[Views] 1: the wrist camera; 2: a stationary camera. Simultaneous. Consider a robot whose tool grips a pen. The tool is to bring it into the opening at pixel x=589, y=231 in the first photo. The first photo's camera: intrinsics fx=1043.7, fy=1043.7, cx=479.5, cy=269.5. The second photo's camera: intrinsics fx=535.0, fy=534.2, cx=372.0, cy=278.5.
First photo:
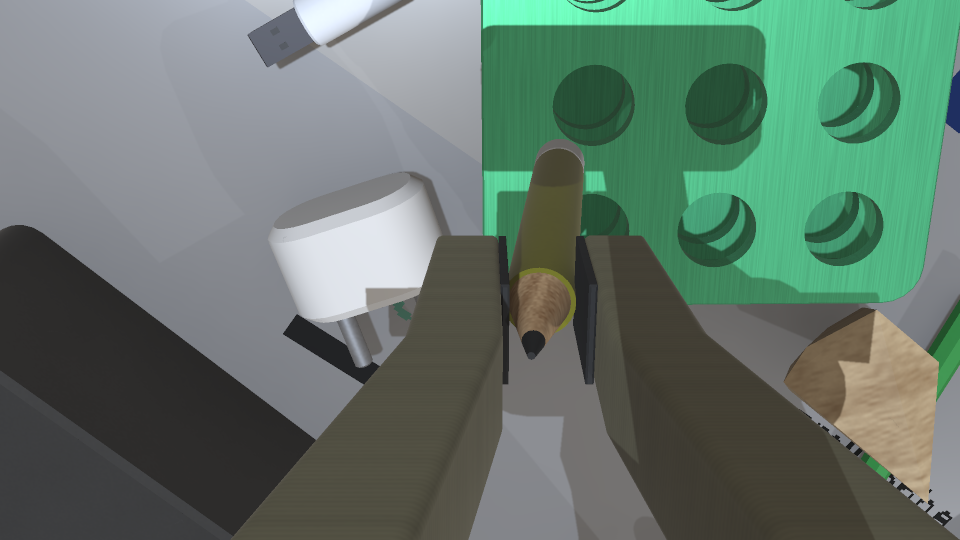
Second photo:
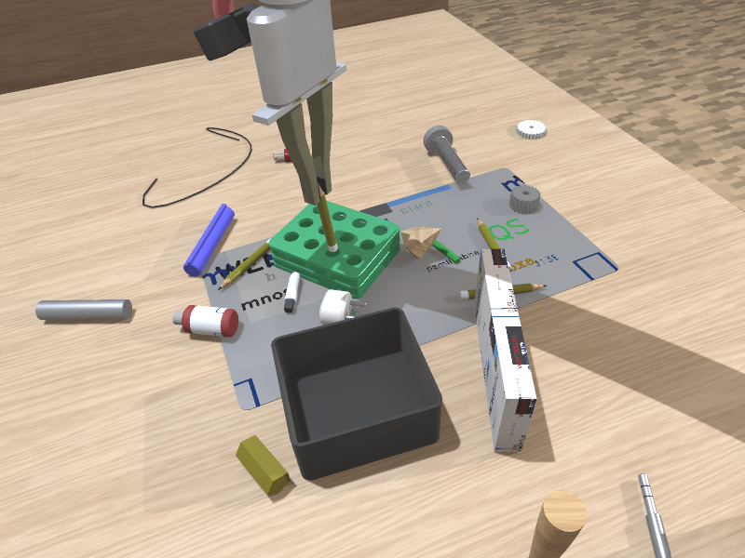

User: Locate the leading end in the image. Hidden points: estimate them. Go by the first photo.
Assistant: [560, 161]
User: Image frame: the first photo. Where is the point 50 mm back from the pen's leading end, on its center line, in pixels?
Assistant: [547, 246]
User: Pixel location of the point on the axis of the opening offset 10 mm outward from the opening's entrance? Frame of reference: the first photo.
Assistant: [594, 247]
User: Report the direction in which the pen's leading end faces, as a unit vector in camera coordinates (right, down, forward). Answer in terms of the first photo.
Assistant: [0.11, -0.34, 0.93]
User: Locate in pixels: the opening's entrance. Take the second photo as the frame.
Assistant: [353, 259]
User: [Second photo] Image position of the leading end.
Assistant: [333, 249]
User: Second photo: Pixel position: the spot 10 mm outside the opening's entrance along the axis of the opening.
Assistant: [353, 252]
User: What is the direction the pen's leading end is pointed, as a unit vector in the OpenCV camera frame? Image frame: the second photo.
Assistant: [0.12, 0.64, 0.76]
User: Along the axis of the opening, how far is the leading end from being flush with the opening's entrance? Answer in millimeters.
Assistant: 12.7 mm
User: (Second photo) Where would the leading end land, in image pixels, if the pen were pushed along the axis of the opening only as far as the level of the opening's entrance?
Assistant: [334, 258]
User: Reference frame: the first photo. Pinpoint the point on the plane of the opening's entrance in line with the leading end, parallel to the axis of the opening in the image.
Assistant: [555, 145]
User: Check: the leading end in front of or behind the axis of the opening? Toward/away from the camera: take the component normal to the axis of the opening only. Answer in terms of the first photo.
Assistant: In front
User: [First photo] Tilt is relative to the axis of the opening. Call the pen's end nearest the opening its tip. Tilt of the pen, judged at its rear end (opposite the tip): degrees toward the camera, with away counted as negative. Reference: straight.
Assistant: 2°
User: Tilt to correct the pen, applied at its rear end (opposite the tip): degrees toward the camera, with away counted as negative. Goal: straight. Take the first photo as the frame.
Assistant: -2°
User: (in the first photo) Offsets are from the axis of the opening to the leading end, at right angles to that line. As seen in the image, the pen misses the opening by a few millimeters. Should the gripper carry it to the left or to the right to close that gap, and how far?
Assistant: To the right, 1.7 mm
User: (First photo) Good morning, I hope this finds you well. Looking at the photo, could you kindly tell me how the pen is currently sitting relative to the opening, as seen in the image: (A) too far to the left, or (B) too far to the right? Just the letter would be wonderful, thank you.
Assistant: A
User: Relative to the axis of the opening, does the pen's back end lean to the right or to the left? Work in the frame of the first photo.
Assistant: Left
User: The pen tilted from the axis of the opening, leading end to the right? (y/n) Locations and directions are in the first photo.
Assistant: Yes
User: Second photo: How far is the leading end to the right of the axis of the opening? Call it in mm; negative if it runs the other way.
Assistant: -19.0
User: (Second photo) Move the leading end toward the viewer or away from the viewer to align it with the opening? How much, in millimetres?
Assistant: Toward, 5.4 mm
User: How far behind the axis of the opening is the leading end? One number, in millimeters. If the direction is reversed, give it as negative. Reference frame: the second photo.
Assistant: 5.4
